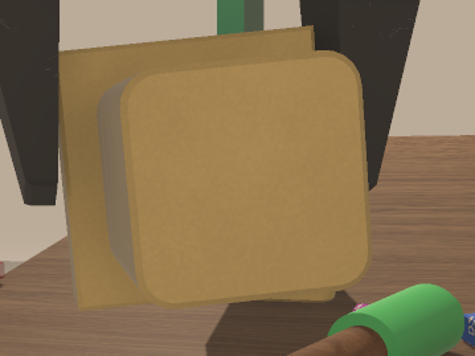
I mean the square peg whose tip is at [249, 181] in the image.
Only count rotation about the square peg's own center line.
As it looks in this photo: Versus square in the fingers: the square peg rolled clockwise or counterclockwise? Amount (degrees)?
counterclockwise, 7 degrees

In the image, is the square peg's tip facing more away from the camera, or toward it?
toward

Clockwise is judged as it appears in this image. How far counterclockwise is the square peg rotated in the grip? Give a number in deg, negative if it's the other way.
7
